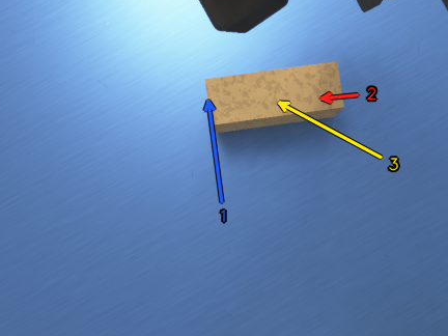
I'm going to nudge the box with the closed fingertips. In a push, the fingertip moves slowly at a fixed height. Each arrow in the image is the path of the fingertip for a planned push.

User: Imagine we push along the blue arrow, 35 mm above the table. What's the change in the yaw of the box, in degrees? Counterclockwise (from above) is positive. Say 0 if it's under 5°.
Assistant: -27
